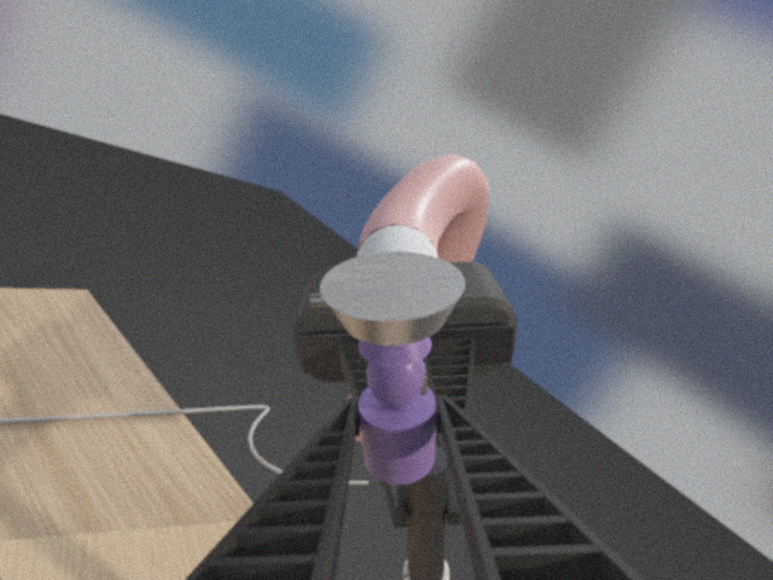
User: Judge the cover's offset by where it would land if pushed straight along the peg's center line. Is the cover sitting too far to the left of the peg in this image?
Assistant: Yes
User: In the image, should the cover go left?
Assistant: No
